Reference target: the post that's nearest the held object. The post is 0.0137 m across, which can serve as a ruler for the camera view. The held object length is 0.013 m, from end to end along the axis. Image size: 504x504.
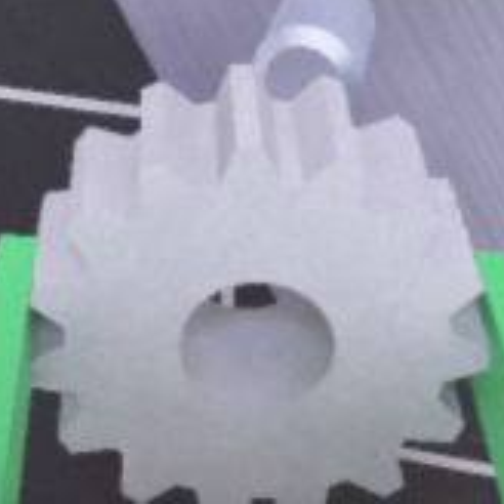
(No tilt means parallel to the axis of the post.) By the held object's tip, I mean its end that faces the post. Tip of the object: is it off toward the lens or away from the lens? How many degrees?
Toward the lens, 4°

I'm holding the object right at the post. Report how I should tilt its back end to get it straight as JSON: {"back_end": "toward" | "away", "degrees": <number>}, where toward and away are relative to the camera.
{"back_end": "toward", "degrees": 4}

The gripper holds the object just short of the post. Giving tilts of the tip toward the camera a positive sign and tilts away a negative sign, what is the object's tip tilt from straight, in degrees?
+4°

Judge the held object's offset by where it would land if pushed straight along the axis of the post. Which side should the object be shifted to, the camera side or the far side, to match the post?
The camera side, 0.7 mm.

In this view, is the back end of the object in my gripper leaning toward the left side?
No

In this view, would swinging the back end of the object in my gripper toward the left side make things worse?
No

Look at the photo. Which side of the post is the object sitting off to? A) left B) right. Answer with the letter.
B

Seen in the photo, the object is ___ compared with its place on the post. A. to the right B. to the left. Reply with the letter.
A

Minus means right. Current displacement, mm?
-0.9 mm
